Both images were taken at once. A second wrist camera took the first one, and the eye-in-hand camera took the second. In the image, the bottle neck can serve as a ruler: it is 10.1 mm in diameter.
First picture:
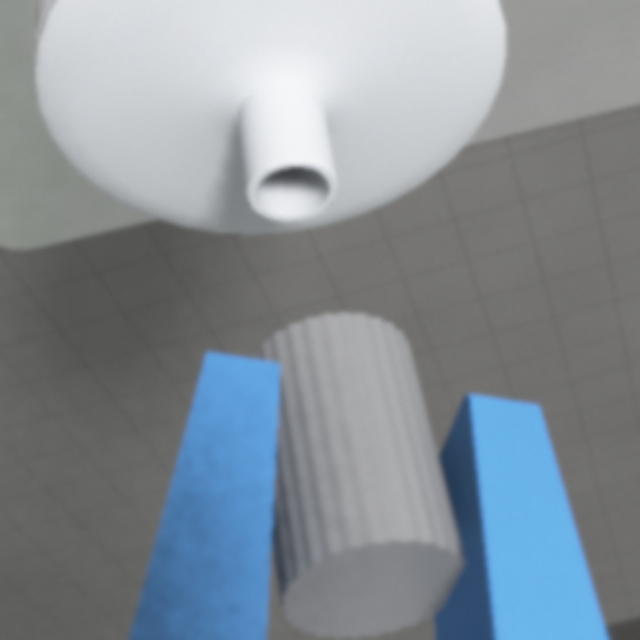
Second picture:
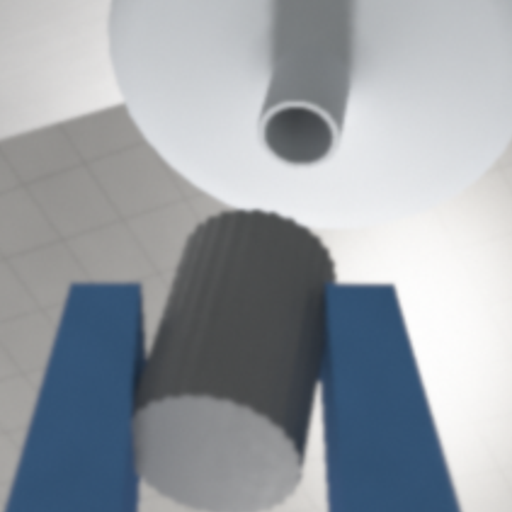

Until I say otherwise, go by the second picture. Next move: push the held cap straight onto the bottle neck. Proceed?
No. Swing the held cap's rear end 3° to the near side, pivoting on its leading end. Shift the held cap 0.9 mm right and 0.8 mm to the near side. Then push it straight on.
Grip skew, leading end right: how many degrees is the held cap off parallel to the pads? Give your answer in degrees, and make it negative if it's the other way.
11
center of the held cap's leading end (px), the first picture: (329, 366)
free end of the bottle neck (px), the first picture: (292, 192)
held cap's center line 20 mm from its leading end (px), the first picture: (365, 544)
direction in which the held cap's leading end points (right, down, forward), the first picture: [-0.17, -0.69, 0.70]
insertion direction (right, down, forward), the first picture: [-0.14, -0.73, 0.67]
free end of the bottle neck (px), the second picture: (298, 135)
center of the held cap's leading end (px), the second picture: (259, 267)
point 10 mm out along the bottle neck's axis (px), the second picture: (286, 185)
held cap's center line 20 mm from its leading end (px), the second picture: (221, 418)
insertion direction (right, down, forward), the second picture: [0.17, -0.53, 0.83]
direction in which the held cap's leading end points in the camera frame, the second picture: [0.19, -0.58, 0.79]
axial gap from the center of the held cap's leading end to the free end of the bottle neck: 23.8 mm
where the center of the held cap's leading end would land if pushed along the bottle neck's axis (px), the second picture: (290, 139)
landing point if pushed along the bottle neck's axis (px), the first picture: (302, 188)
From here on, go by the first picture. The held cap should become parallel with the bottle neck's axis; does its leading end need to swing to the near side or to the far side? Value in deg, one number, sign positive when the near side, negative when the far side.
3
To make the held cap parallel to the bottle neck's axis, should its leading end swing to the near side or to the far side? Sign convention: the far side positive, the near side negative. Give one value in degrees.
-3
